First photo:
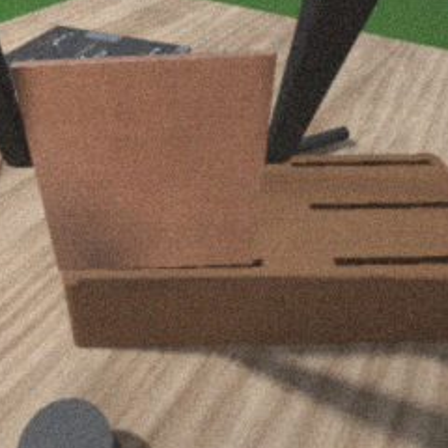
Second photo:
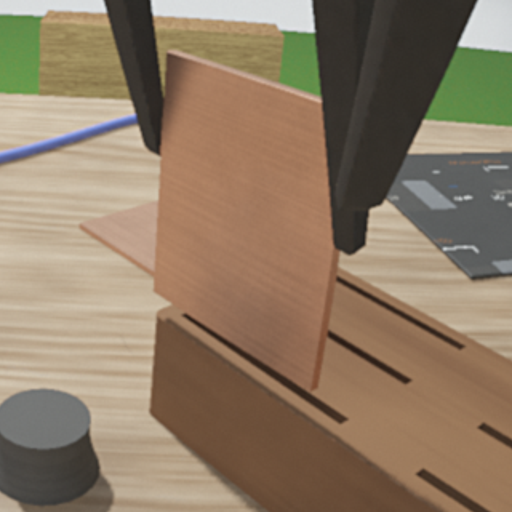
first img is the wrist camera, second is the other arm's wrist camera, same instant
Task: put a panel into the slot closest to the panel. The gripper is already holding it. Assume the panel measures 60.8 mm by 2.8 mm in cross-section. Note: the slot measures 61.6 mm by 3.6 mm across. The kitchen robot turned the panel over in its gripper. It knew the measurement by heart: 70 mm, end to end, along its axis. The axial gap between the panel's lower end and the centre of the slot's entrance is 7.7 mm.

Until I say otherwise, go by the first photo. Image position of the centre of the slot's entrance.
[172, 264]
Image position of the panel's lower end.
[155, 264]
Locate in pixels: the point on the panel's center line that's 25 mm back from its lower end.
[151, 204]
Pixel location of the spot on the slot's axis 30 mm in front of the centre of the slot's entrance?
[174, 197]
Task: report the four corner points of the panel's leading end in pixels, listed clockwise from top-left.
[60, 264], [250, 257], [252, 264], [58, 271]
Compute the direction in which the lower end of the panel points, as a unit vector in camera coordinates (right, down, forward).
[0.05, 0.82, 0.57]
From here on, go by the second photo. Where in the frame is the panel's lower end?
[229, 337]
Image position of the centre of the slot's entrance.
[259, 364]
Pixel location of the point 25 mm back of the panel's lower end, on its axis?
[237, 251]
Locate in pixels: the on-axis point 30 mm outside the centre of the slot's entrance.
[273, 266]
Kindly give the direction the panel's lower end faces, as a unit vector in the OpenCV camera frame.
[-0.05, 0.93, 0.36]
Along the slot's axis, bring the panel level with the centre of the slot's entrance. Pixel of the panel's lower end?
[225, 361]
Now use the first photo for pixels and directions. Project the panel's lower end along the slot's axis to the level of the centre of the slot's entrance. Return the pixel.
[155, 280]
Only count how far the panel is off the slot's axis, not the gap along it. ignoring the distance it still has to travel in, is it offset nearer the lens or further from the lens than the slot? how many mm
nearer the lens, 7 mm
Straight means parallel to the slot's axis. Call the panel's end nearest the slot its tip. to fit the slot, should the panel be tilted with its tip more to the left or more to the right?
left
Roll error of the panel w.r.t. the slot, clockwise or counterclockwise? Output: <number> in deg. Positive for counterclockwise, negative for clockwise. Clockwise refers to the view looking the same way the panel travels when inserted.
0
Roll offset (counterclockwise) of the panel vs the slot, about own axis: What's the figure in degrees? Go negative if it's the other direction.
0
